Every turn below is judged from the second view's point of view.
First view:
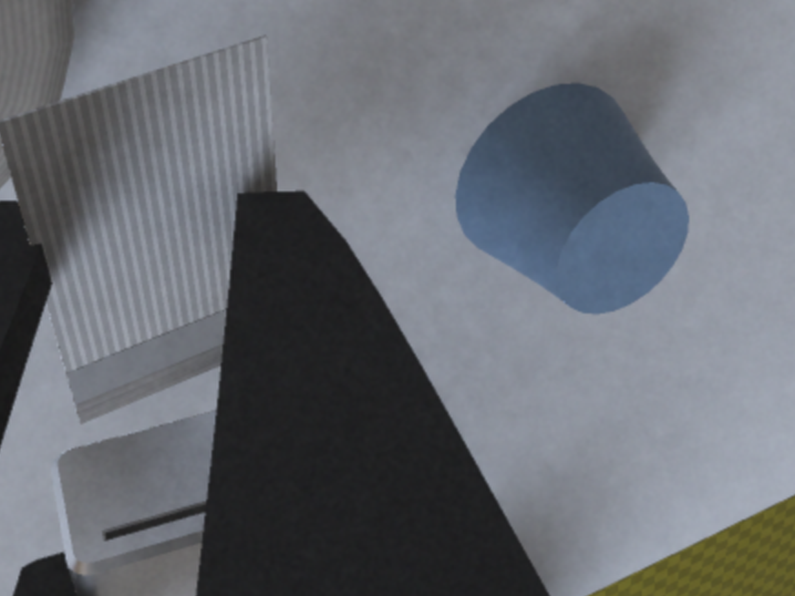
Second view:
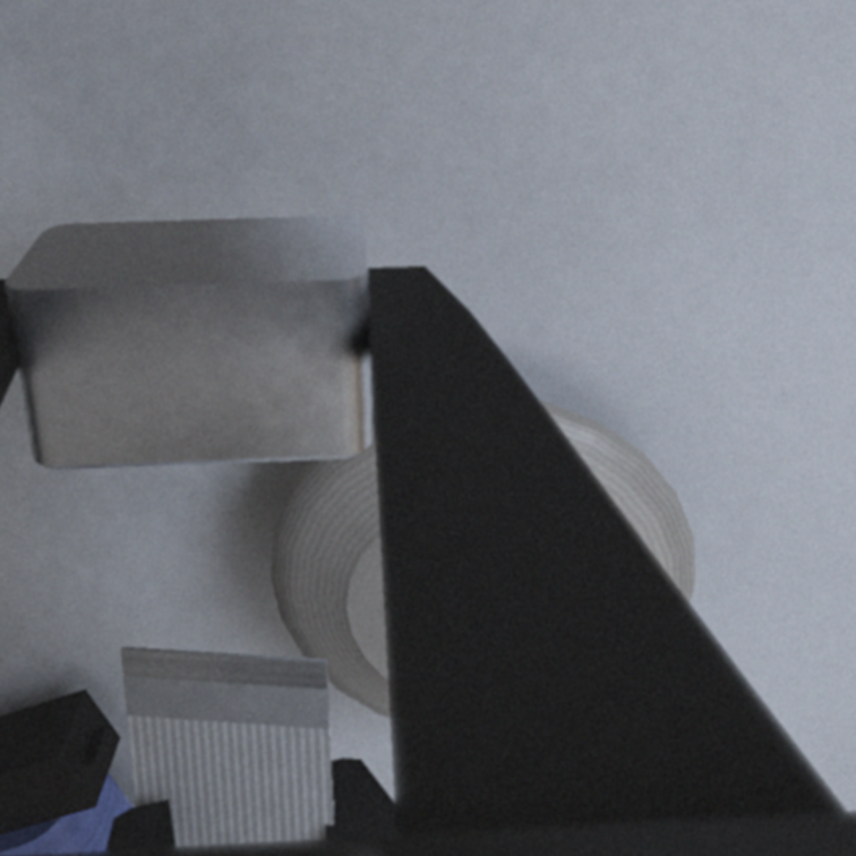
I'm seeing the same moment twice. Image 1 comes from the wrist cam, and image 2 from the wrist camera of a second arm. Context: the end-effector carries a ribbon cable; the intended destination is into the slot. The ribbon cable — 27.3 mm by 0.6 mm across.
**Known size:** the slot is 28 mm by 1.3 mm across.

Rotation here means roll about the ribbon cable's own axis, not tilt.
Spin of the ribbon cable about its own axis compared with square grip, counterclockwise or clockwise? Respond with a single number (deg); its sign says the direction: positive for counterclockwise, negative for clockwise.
-26
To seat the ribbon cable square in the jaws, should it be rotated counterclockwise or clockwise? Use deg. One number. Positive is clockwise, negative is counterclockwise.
-26
